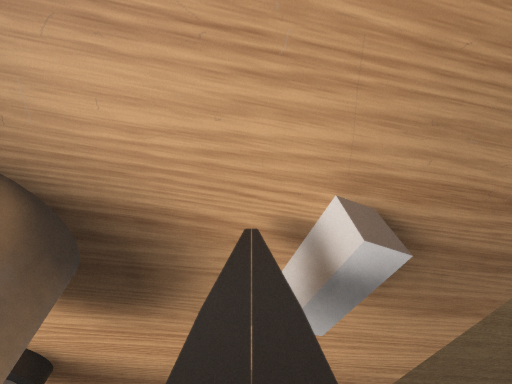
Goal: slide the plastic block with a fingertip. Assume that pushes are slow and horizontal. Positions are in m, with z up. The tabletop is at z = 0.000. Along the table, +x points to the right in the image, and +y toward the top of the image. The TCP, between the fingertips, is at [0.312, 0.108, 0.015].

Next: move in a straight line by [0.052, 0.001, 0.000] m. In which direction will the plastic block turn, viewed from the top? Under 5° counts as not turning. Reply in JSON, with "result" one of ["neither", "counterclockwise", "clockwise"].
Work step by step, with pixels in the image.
The push goes from [251, 232] to [356, 229].
In the image, it goes mostly right.
The center of mass is at [328, 269].
The push's line passes above the center of mass.
Pushing right, above the center of mass, turns it clockwise.
Answer: {"result": "clockwise"}

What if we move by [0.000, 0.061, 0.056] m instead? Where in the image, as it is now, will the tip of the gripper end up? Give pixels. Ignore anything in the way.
[245, 171]
